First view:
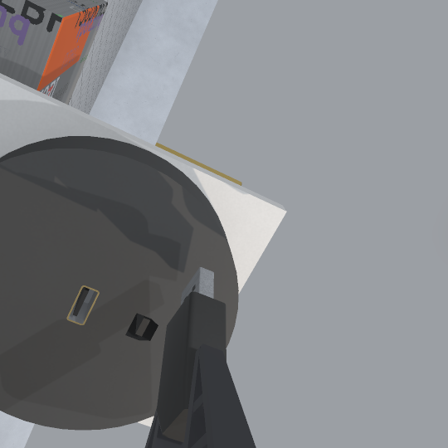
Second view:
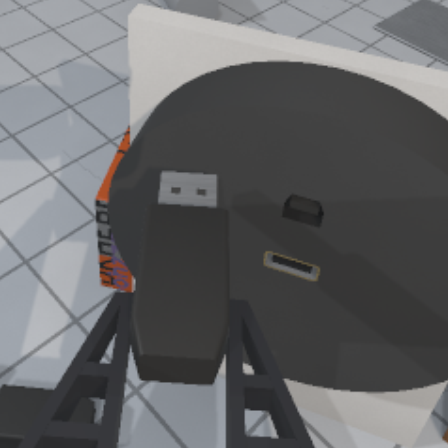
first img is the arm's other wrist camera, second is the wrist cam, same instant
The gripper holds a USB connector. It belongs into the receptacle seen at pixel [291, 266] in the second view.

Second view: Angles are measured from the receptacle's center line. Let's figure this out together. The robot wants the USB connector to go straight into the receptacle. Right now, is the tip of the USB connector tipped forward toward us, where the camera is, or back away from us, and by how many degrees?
Back away from us, 4 degrees.
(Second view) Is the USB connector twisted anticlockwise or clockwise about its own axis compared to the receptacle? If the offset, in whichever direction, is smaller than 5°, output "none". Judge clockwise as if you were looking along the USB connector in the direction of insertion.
none
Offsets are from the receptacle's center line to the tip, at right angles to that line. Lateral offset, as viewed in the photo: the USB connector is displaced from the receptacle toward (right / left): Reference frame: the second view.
Left
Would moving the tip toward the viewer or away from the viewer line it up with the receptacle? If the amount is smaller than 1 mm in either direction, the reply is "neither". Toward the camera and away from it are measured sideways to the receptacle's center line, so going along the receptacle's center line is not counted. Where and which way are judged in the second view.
away
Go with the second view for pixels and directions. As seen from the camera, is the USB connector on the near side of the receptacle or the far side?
near
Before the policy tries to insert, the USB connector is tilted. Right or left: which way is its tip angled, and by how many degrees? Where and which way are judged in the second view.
Left, 17 degrees
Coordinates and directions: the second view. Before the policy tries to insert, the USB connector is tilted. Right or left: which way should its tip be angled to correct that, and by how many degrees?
Right, 17 degrees
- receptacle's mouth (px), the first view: (83, 305)
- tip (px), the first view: (197, 282)
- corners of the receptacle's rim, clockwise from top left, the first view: (83, 286), (98, 292), (82, 324), (68, 318)
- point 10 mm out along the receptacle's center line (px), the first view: (77, 324)
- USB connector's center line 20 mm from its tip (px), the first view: (194, 338)
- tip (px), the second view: (189, 179)
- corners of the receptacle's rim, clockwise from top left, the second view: (267, 252), (318, 268), (314, 280), (265, 264)
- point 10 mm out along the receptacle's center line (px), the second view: (281, 300)
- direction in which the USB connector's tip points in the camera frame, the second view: [0.05, -0.57, 0.82]
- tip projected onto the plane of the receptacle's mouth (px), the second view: (199, 159)
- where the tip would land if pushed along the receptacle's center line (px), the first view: (196, 271)
